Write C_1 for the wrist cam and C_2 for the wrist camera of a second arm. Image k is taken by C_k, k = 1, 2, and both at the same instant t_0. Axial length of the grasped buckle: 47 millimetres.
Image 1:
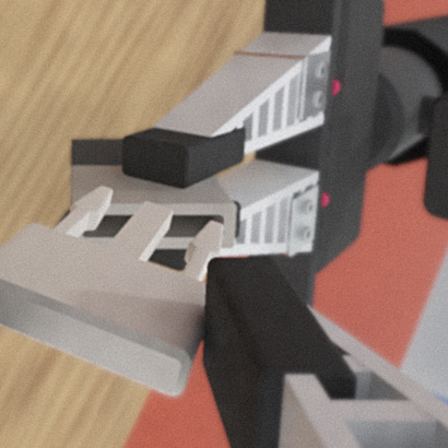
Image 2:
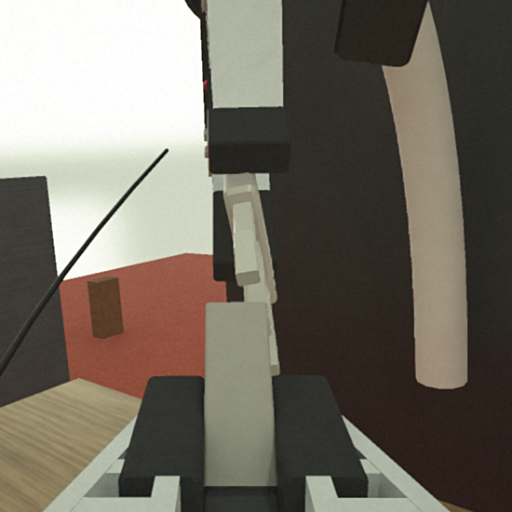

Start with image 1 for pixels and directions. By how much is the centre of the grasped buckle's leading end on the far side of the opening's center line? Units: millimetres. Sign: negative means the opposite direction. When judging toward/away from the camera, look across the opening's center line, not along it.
-4.1

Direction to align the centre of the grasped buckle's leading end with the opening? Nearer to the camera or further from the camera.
Further

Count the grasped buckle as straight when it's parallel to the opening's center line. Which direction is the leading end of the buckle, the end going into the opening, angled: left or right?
right

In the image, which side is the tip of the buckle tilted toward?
Right

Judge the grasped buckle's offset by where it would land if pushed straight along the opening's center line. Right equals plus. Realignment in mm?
-1.8 mm

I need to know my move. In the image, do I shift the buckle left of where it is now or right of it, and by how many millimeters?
Left of it, 1.8 mm

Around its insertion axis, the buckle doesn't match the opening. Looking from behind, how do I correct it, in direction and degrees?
Counter-clockwise by 11°

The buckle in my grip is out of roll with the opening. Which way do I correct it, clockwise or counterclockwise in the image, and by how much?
Counterclockwise, by 11°.

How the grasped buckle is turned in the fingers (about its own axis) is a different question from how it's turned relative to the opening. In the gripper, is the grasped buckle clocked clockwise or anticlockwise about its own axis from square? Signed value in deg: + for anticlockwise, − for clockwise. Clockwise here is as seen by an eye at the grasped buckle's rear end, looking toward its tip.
-11
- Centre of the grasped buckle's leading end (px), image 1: (157, 213)
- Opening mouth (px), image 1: (152, 226)
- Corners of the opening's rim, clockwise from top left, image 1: (81, 214), (224, 214), (223, 237), (81, 237)
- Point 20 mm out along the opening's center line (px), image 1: (166, 269)
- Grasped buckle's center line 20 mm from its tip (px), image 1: (127, 253)
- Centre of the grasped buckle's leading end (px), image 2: (259, 327)
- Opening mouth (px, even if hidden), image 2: (235, 351)
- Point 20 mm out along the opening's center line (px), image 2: (233, 261)
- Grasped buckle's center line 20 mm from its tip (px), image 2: (253, 267)
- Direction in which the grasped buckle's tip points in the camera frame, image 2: [-0.02, 0.54, -0.84]
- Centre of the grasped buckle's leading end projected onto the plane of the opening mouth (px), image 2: (260, 350)
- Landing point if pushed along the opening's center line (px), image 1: (154, 205)

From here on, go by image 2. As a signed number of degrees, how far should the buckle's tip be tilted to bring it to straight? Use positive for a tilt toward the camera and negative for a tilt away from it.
-21°

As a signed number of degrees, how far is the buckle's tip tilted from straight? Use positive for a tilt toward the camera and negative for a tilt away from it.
+21°
